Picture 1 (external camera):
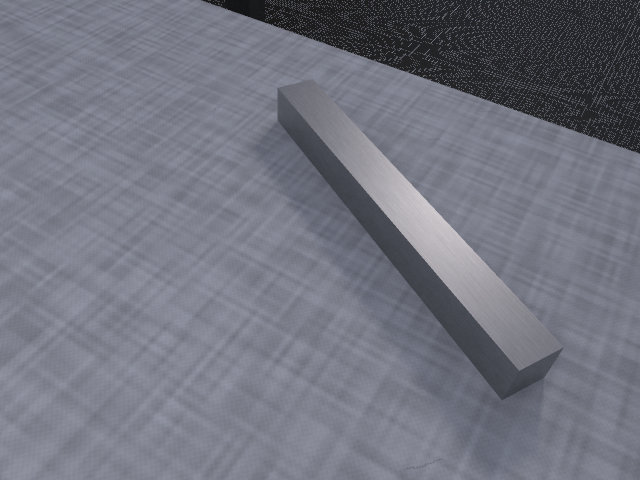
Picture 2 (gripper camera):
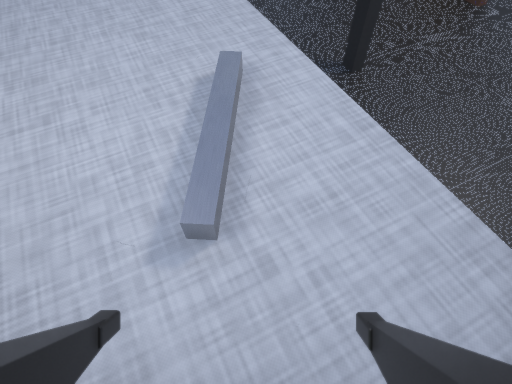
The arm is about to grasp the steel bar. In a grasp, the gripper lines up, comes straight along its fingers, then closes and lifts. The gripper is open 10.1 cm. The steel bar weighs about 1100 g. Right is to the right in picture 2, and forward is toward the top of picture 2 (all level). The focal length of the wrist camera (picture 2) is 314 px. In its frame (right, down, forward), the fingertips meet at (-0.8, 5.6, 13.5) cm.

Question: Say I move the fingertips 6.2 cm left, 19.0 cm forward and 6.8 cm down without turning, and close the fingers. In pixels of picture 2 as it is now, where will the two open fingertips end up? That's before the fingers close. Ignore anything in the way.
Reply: (131, 129) and (236, 129)

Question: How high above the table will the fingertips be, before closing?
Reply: 1.4 cm

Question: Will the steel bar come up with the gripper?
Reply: Yes.
